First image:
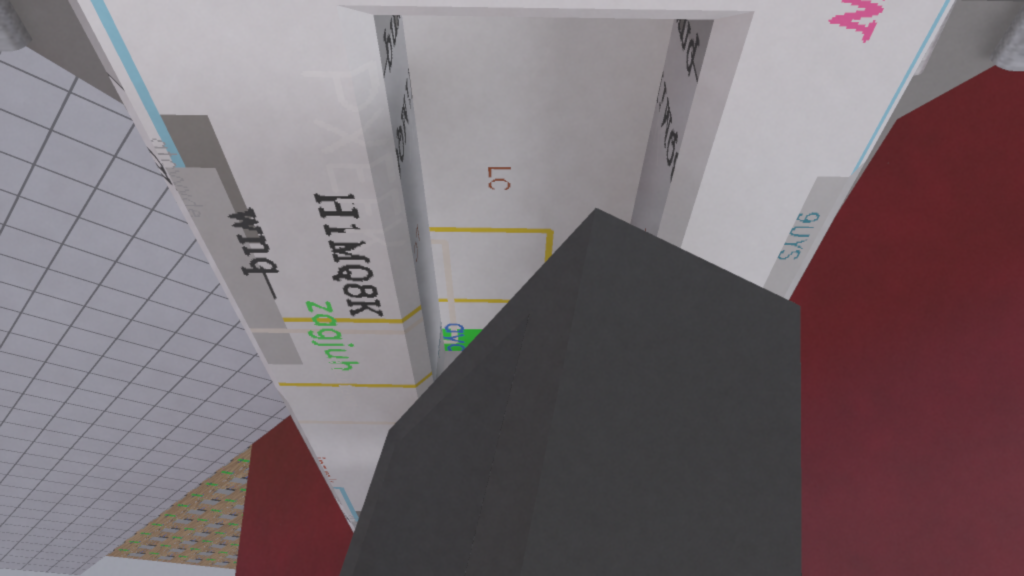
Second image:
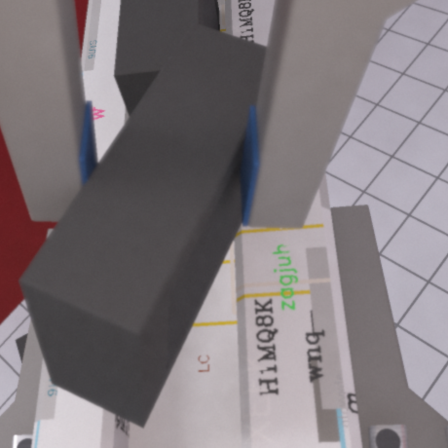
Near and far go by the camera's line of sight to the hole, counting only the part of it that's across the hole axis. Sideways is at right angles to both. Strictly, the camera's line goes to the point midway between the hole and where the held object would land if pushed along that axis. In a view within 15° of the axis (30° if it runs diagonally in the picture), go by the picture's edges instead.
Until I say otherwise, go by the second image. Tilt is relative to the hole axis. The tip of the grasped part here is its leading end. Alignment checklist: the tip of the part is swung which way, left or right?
left

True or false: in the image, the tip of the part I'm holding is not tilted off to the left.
False

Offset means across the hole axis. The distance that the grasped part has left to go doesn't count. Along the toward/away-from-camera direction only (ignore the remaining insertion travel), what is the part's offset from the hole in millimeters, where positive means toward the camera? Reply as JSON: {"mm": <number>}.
{"mm": -6.9}

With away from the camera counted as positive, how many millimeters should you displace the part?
-6.9 mm

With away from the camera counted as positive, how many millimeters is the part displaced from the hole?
6.9 mm

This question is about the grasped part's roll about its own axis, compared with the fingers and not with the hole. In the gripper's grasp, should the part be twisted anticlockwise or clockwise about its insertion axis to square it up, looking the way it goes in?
Anticlockwise

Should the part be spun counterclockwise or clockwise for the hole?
Counterclockwise

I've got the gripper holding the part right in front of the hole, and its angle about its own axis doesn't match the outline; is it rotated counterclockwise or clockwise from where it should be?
It's rotated 23.6° clockwise from where it should be.

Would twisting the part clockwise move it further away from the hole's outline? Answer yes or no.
Yes
